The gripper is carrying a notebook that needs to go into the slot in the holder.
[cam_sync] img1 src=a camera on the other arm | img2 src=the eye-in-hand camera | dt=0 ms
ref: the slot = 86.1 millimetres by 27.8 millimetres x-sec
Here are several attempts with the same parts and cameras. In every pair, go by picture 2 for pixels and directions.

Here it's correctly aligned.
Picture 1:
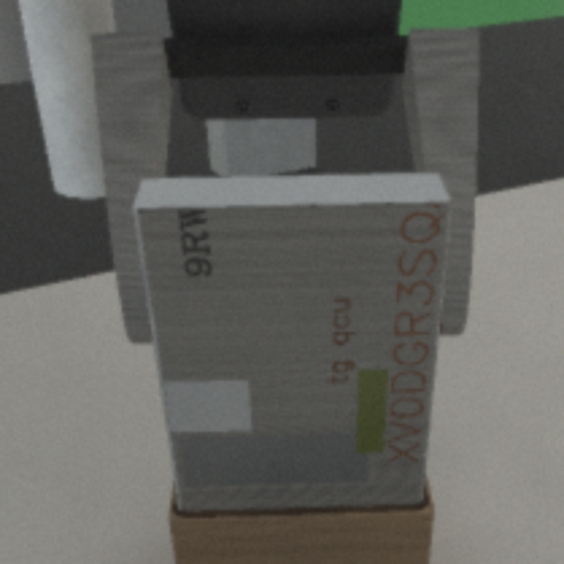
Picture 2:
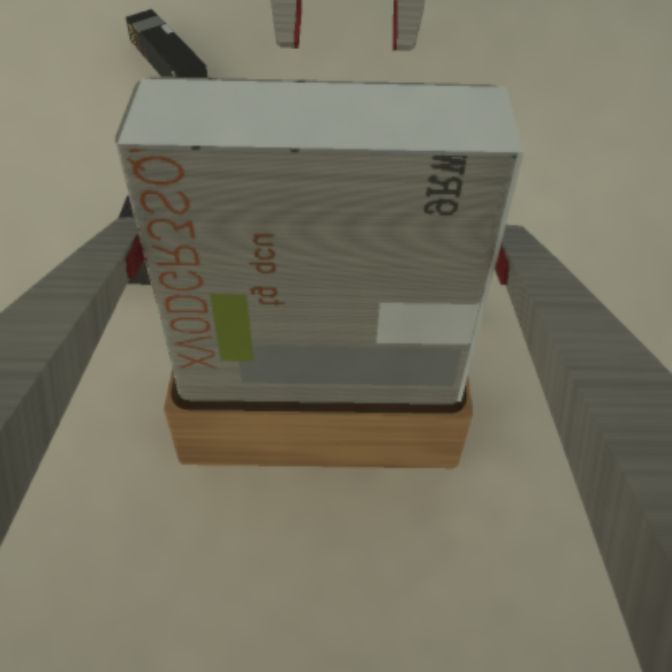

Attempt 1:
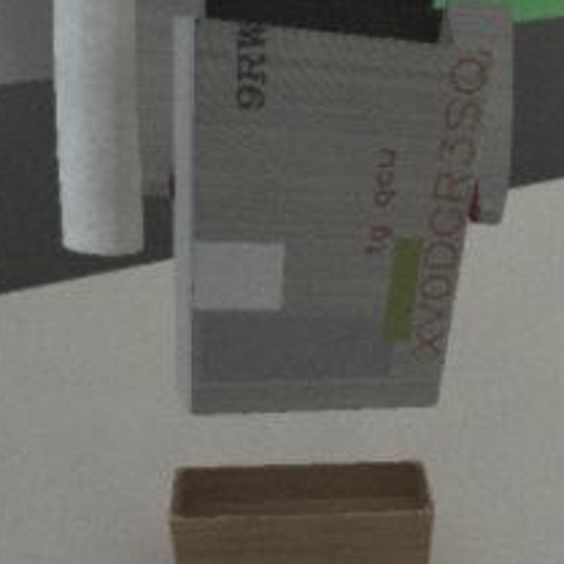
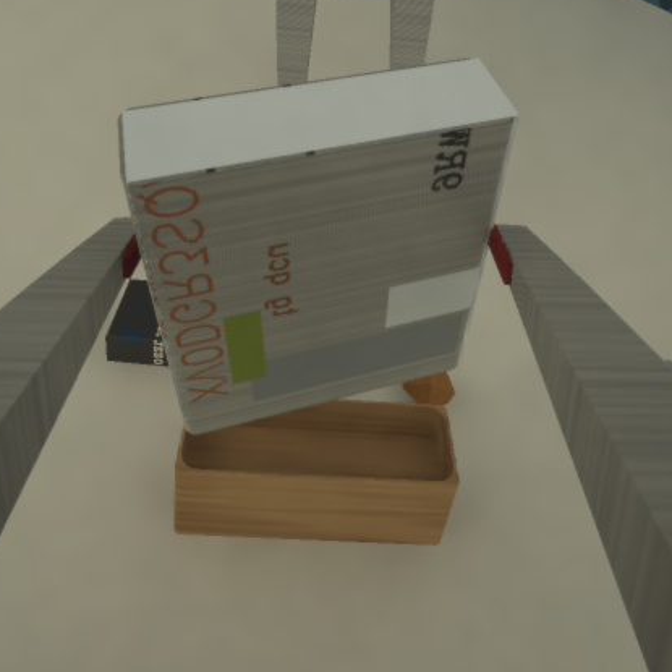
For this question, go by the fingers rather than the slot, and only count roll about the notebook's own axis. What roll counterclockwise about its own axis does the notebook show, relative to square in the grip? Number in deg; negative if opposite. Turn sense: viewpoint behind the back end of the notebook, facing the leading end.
15.9

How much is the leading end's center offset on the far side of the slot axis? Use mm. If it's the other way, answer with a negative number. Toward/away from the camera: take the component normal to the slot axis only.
-2.5

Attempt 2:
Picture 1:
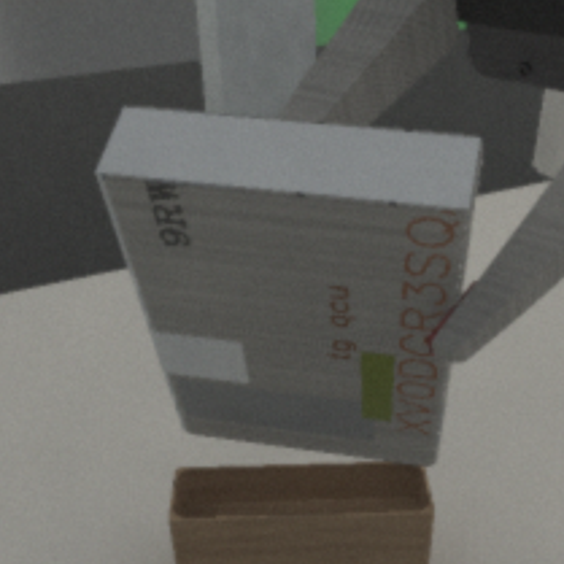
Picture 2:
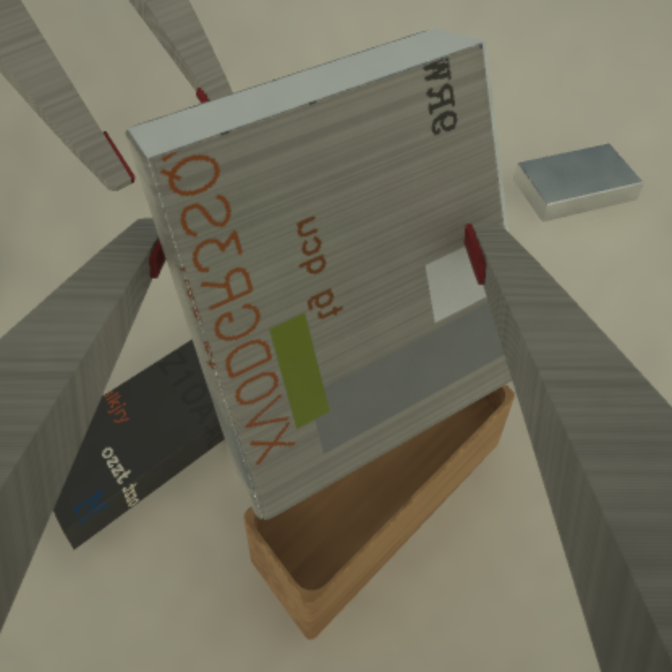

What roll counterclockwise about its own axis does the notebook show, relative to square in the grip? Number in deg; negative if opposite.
26.7

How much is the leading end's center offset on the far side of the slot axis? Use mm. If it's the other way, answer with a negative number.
-3.6

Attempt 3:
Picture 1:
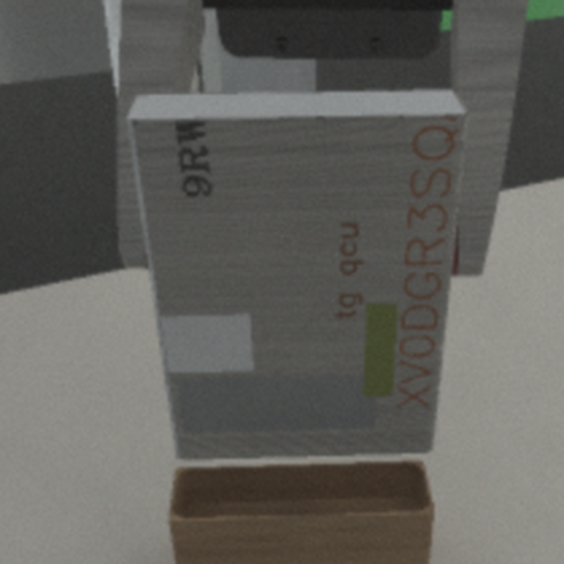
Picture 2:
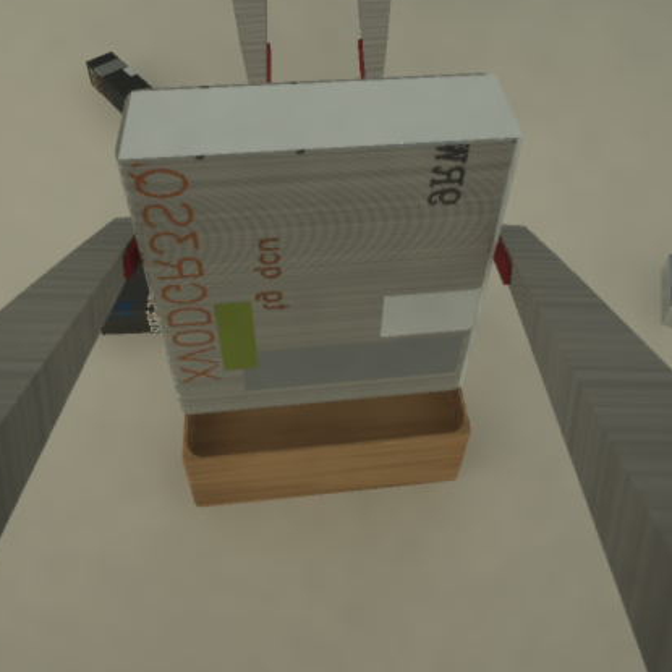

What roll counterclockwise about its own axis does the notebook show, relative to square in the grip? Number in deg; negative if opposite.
6.4

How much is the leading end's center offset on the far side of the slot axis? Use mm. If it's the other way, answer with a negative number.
-0.1
